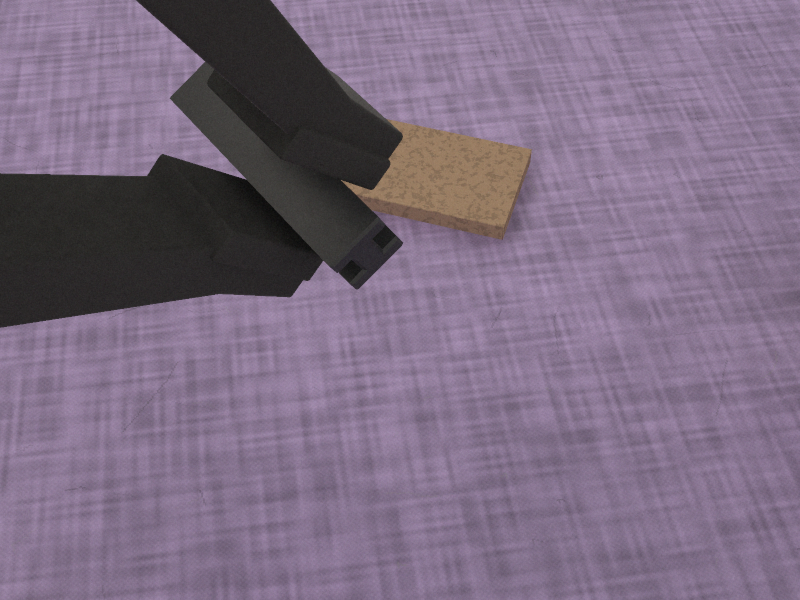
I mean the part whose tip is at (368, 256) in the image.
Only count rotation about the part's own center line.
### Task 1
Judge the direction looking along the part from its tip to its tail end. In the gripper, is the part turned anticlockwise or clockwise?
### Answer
Clockwise
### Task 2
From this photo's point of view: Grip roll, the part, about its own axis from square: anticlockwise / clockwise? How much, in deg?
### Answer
17 degrees clockwise
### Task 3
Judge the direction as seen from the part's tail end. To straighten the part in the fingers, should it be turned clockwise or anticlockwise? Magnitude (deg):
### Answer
17 degrees clockwise
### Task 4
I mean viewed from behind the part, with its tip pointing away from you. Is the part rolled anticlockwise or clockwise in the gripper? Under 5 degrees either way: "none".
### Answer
Anticlockwise
